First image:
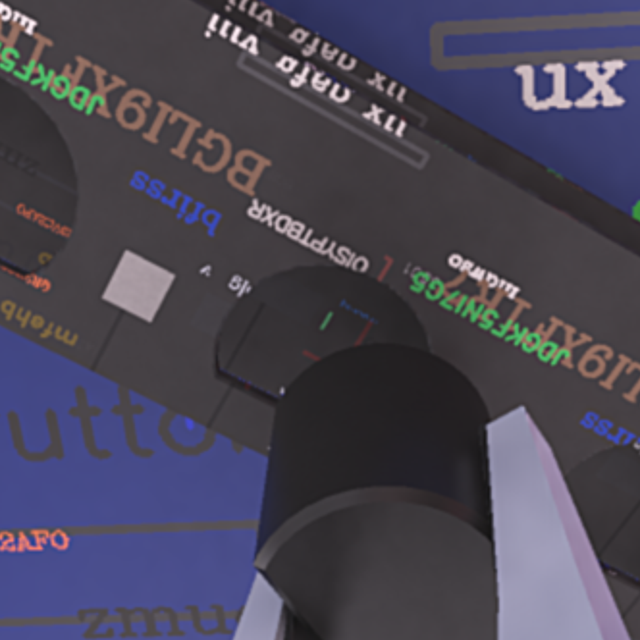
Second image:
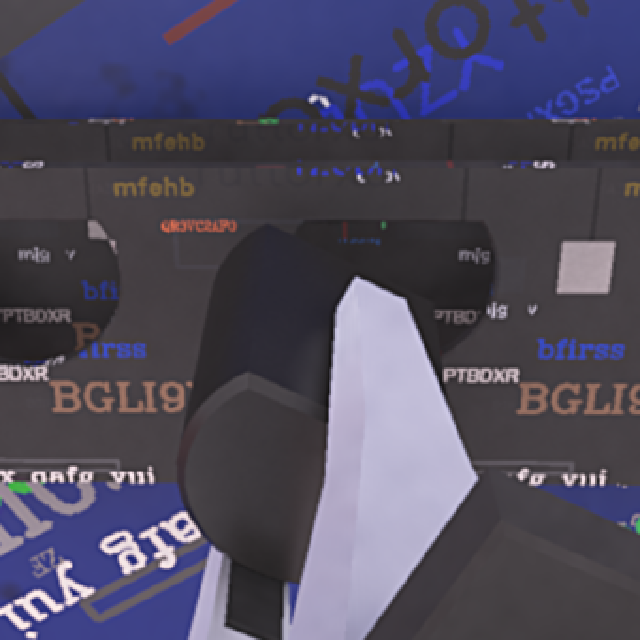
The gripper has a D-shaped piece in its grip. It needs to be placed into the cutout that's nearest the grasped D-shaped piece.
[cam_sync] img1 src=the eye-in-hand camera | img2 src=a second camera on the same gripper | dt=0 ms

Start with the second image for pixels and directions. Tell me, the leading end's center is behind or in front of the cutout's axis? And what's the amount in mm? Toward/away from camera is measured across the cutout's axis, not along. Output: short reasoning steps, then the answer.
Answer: The second image: leading end at [321, 309], cutout at [390, 278]
The first image: leading end at [380, 442], cutout at [323, 367]
Let g be the gap along the axis, d the offset away from the second image's camera, and s the offset to the right in the second image
s ≈ -10.6 mm
In the second image it looks 3.0 mm out along the axis: 0.44 g + 0.9 d + 0.06 s = 3.0
In the first image it looks 9.4 mm out along the axis: 0.44 g - 0.86 d - 0.25 s = 9.4
Solving: g = 11.9 mm, d = -1.8 mm
Answer: 1.8 mm in front
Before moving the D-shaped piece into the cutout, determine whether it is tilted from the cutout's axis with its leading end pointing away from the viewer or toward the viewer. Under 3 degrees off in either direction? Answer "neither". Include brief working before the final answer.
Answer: If it were straight, the D-shaped piece would be seen about 27° from end-on
It's seen about 29° from end-on
Its tail end leans 29 - 27 = 2° away from the viewer, so its leading end points toward the viewer
Answer: neither
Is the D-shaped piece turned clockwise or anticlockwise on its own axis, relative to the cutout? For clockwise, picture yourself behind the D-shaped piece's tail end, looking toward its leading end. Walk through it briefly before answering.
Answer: Across its leading end, its midline runs from [228, 266] to [410, 351]
Matched to the cutout, that would run from [218, 308] to [424, 311]
So it's rolled about 27° clockwise
Answer: clockwise
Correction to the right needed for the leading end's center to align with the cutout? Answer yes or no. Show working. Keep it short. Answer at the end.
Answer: Leading end at [321, 309], cutout at [390, 278]
Gap along the axis ≈ 12.0 mm
Pushed straight in, it lands at [320, 273]
Its miss has a component of 69.1 px to the left
Scale that way ≈ 6.55 px/mm
Offset = 69.1 / 6.55 = 10.5 mm
Answer: yes
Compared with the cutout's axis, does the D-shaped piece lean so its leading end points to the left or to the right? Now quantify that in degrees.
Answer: 1 degree right
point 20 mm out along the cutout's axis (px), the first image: [314, 432]
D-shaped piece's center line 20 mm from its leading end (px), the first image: [383, 516]
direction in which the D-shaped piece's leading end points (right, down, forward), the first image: [-0.01, -0.43, 0.90]
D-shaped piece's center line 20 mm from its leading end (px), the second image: [318, 384]
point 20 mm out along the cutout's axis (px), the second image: [399, 341]
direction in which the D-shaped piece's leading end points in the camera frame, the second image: [0.04, -0.48, 0.88]
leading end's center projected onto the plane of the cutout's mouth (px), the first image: [382, 403]
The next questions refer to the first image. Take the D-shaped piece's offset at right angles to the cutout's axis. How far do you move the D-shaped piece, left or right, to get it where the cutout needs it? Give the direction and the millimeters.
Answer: 9.4 mm left
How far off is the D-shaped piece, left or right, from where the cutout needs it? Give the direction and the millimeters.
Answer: 9.4 mm right
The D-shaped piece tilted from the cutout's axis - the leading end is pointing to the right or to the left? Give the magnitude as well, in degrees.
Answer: 2 degrees left
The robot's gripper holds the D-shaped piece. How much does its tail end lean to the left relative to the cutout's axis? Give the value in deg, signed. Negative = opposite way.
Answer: -2
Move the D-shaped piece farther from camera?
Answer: No
